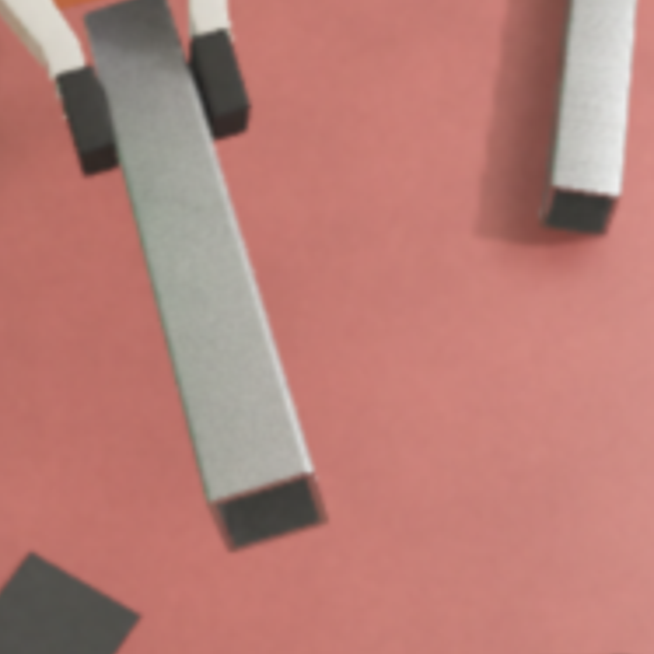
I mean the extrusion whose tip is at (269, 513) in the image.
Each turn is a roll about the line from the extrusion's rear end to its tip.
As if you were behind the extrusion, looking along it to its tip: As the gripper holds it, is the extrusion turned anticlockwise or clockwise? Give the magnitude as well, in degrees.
clockwise, 6°
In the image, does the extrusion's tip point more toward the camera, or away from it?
toward
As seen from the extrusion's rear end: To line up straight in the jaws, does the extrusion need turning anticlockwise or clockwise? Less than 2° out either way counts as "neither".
anticlockwise
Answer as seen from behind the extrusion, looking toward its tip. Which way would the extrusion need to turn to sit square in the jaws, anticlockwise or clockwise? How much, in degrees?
anticlockwise, 6°
